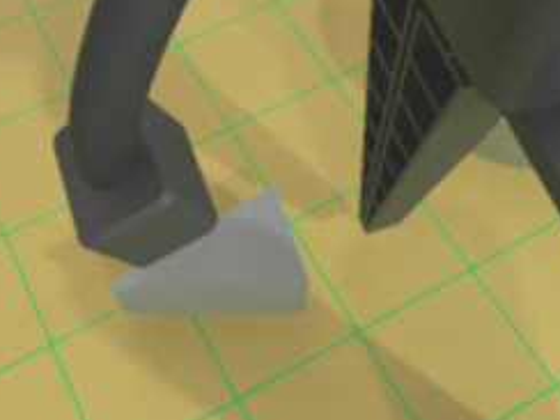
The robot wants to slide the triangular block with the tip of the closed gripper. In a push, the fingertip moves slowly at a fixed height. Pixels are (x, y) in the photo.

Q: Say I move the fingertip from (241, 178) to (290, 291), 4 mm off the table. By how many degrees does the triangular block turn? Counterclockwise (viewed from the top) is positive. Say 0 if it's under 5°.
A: -63
